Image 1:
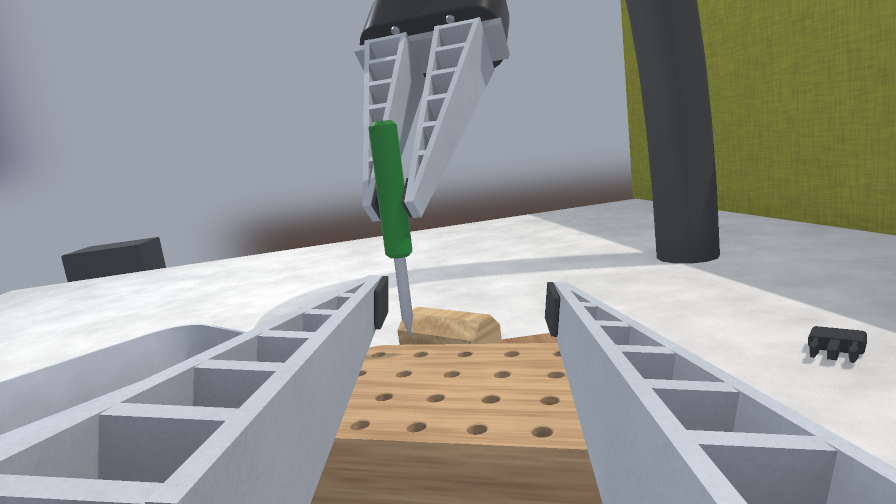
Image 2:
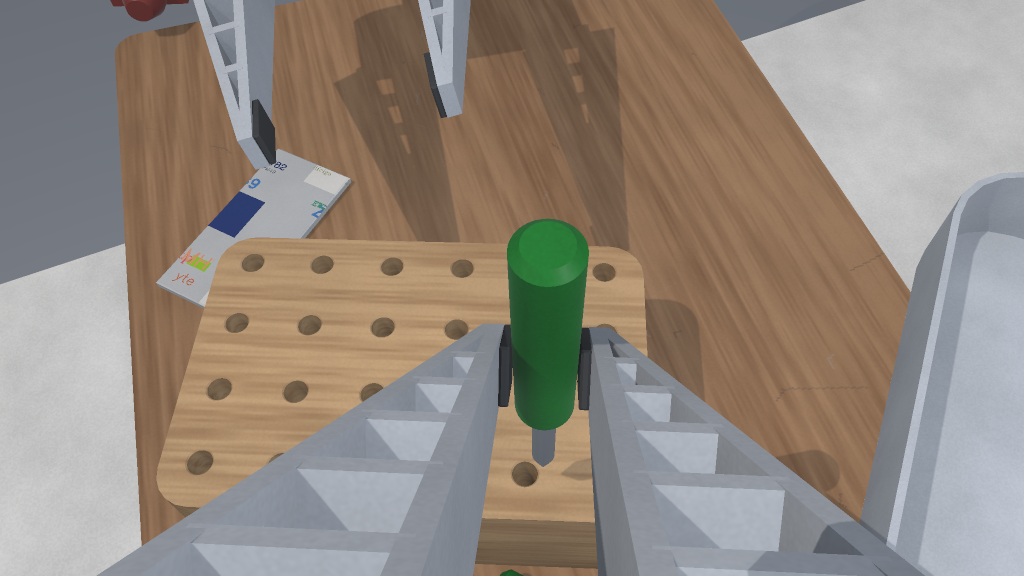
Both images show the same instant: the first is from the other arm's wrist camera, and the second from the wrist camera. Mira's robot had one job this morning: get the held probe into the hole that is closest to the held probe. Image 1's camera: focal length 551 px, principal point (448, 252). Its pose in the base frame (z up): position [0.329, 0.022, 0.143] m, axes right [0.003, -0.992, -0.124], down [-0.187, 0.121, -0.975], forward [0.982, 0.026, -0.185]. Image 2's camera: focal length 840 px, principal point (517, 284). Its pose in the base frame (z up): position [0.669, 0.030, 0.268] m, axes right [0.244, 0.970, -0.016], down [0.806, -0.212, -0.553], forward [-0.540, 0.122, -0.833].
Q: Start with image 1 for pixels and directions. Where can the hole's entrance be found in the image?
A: (420, 354)
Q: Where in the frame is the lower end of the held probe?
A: (409, 334)
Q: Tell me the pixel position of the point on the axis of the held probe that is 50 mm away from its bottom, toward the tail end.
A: (396, 234)
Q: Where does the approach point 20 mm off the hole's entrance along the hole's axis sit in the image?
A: (415, 315)
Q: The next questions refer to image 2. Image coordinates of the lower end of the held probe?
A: (543, 465)
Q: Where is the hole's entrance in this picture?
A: (524, 473)
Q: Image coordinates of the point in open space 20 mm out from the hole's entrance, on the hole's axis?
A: (524, 444)
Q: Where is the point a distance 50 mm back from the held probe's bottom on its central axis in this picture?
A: (544, 385)
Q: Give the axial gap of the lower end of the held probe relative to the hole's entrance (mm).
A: 9.9 mm
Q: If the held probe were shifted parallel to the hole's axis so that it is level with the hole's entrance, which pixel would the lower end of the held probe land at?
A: (542, 478)
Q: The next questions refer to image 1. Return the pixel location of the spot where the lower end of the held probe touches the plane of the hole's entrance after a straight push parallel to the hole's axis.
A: (412, 353)
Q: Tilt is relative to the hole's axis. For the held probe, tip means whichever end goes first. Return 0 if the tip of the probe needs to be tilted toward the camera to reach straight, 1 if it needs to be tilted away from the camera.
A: 1
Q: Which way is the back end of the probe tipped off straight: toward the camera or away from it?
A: The back end is tipped away from the camera.
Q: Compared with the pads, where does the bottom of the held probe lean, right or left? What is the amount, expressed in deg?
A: 0°
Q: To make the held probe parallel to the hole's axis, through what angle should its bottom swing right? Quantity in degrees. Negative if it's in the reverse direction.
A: 1
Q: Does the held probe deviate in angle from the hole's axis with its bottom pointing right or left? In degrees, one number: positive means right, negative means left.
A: -1
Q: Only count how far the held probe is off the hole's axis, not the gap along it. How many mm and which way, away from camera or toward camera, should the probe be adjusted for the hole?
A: 3.2 mm toward the camera.
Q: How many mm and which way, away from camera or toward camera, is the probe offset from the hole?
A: 3.2 mm away from the camera.
